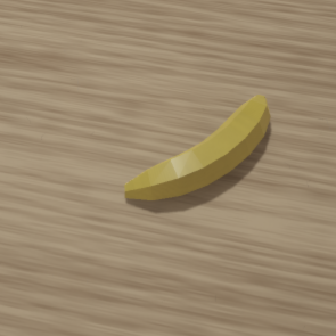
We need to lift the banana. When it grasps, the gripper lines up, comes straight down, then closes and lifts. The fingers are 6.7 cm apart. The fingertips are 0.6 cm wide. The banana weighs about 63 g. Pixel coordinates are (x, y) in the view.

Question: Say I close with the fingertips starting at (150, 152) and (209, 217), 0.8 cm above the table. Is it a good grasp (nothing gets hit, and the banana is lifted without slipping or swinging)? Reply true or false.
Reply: true
